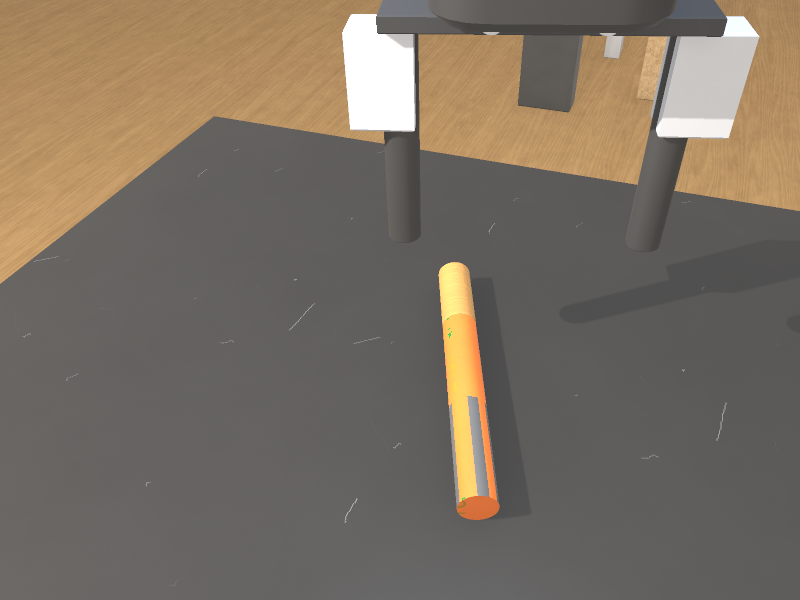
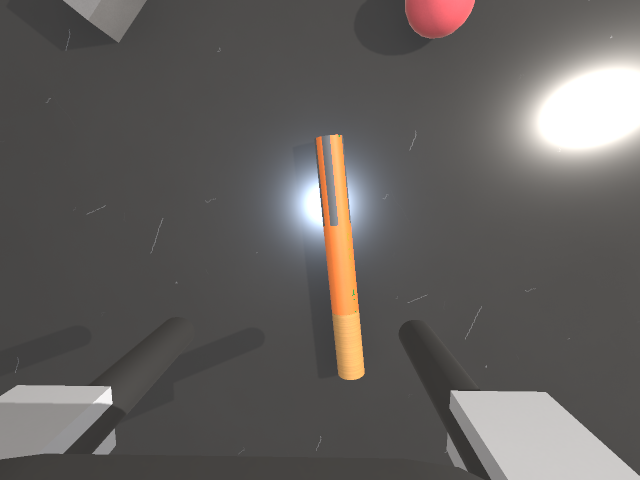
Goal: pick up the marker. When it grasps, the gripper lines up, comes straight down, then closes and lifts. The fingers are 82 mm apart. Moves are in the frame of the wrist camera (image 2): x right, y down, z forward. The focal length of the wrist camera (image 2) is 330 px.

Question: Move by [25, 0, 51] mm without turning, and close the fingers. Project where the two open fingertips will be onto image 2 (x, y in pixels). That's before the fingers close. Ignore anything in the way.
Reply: [275, 305] and [421, 307]

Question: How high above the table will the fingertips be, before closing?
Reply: 19 mm

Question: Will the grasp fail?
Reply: Yes
